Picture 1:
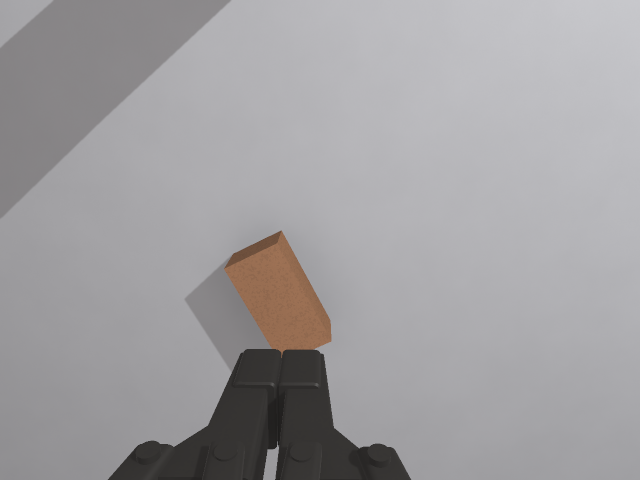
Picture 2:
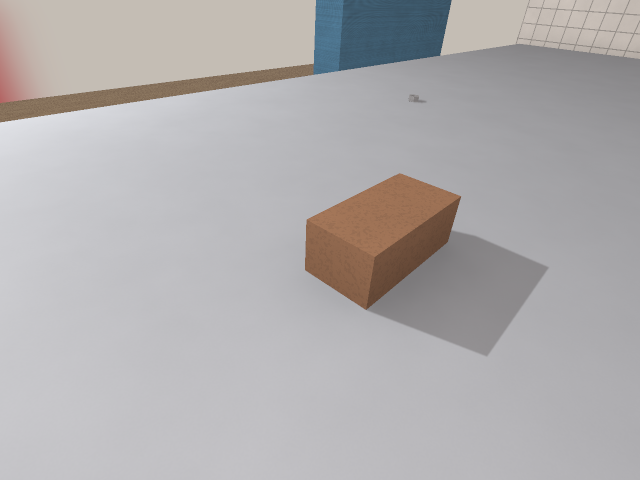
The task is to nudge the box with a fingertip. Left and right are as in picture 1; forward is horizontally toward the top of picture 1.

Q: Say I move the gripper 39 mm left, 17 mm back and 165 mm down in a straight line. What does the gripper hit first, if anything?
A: The box
